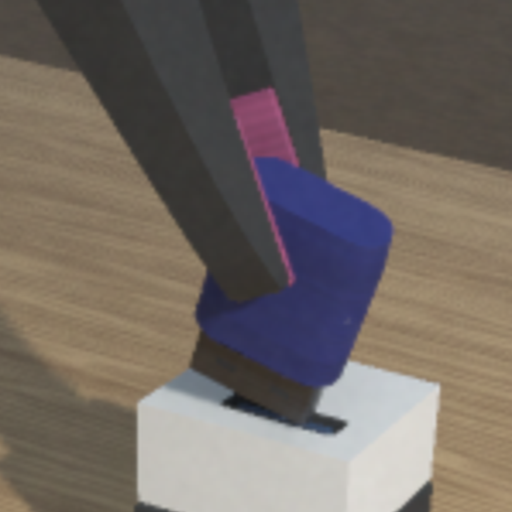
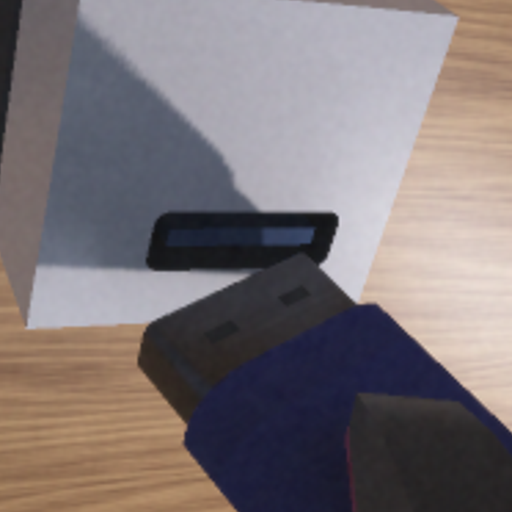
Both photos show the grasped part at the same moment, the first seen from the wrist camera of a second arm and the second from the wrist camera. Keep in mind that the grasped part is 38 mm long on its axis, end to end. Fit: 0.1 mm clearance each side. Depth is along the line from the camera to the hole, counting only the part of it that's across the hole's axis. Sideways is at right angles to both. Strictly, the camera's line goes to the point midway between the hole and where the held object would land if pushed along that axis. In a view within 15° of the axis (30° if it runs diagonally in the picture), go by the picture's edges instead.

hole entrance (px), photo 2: (245, 241)
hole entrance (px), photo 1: (284, 413)
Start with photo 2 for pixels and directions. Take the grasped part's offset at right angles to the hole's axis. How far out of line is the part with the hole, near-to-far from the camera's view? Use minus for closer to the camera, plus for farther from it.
+0.9 mm
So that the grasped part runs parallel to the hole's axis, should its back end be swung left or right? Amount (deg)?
left, 9°
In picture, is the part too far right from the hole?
No
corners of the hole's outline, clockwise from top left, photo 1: (216, 405), (237, 390), (352, 422), (333, 437)
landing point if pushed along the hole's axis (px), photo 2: (204, 276)
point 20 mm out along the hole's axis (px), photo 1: (289, 300)
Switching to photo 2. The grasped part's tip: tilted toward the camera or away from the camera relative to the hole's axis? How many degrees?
toward, 20°
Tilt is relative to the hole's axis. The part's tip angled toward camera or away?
toward
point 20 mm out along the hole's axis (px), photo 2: (330, 359)
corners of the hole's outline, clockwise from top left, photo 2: (156, 211), (342, 211), (324, 266), (143, 271)
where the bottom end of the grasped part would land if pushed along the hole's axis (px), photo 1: (252, 417)
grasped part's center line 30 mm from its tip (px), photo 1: (303, 243)
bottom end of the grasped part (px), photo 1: (253, 387)
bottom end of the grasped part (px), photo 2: (223, 306)
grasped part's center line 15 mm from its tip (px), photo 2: (320, 410)
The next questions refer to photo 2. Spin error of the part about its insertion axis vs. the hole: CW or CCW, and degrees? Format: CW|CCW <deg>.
CCW 9
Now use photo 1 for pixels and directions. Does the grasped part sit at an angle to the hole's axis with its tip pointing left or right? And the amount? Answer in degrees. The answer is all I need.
left, 13°
